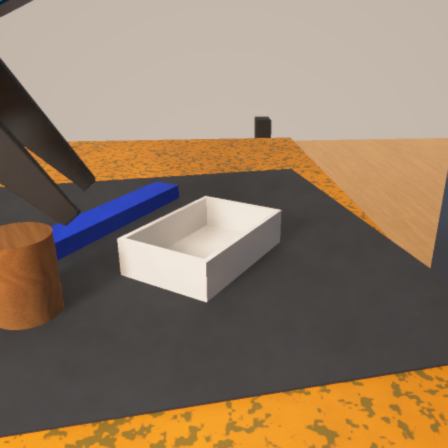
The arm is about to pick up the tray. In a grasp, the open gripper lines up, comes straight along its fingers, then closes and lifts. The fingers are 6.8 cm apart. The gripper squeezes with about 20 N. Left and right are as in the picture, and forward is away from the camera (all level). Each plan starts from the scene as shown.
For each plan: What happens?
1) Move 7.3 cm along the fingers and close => A finger hits the tray on the way in.
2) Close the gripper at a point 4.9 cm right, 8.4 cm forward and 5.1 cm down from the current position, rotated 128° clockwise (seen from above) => It's held firmly, and lifts cleanly.
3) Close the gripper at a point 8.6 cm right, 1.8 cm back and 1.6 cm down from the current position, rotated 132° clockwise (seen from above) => The fingers miss it, and close on air.
